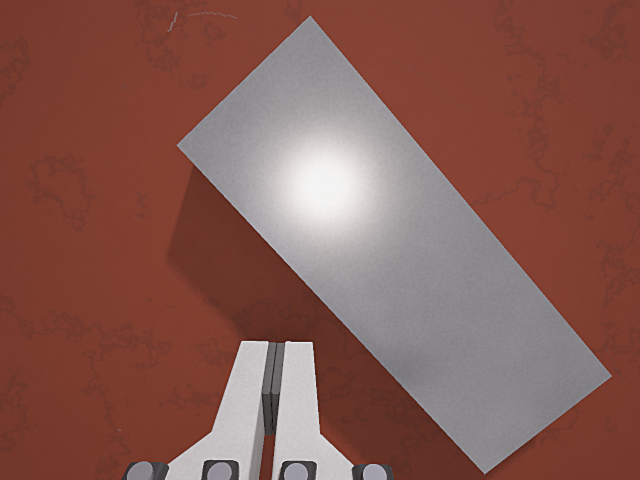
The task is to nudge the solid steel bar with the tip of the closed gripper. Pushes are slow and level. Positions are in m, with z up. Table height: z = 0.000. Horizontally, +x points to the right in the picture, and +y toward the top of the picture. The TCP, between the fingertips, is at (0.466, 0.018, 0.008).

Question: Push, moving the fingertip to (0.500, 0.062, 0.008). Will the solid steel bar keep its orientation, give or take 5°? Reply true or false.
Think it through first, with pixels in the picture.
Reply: The push goes from (277, 363) to (399, 208).
In the picture, it goes mostly up.
The center of mass is at (398, 259).
The push's line passes left of the center of mass.
Pushing up, left of the center of mass, turns it clockwise.
Answer: false
